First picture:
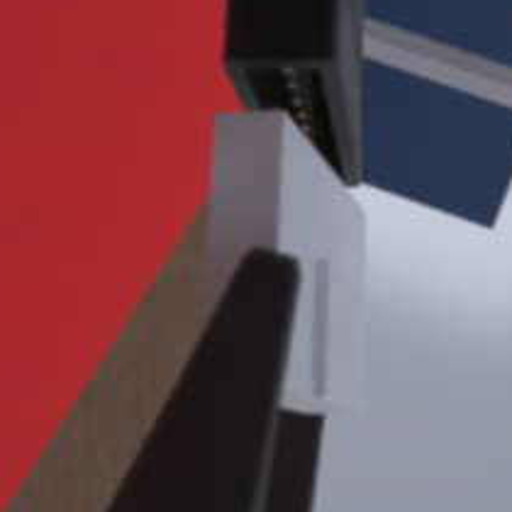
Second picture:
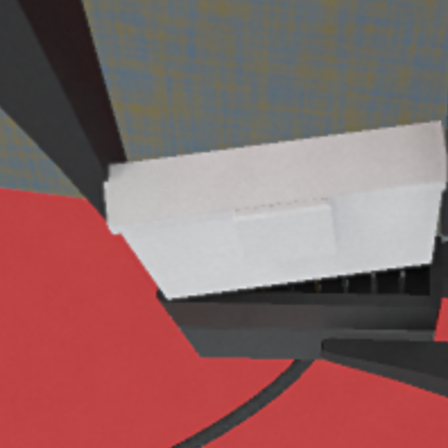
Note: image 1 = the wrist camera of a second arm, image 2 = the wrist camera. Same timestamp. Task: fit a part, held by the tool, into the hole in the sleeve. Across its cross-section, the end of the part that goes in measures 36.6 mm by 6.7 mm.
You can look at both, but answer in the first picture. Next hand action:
Roll the part 9° clockwise, as seen from its tail end. Then push it straight in.
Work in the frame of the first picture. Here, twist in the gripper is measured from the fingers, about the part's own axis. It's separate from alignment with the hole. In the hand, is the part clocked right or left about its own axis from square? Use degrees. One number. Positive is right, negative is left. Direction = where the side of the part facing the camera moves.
-9
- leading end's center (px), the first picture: [302, 169]
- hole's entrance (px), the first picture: [303, 135]
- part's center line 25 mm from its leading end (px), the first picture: [293, 397]
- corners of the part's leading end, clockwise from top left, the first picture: [215, 111], [284, 108], [366, 210], [315, 212]
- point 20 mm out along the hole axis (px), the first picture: [296, 312]
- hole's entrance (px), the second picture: [300, 268]
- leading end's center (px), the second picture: [296, 258]
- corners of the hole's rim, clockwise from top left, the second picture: [172, 241], [430, 247], [429, 295], [169, 289]
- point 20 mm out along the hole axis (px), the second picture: [285, 209]
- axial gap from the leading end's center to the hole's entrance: 3.9 mm
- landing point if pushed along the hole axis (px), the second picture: [299, 268]
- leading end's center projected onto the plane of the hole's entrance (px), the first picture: [303, 135]
